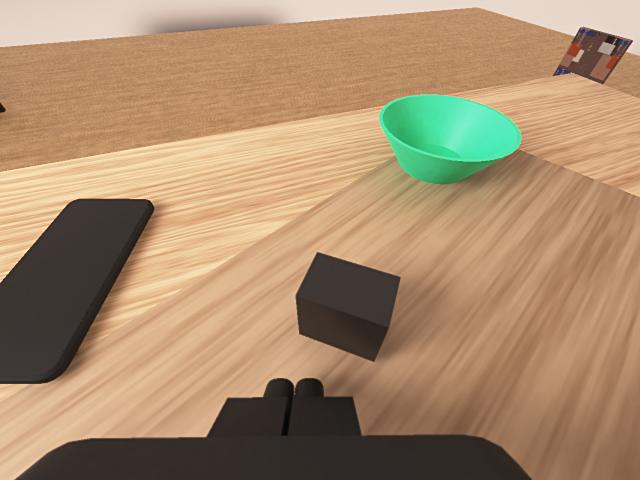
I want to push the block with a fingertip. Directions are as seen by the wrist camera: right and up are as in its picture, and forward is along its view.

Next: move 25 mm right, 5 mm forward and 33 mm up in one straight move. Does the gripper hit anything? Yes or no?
Yes
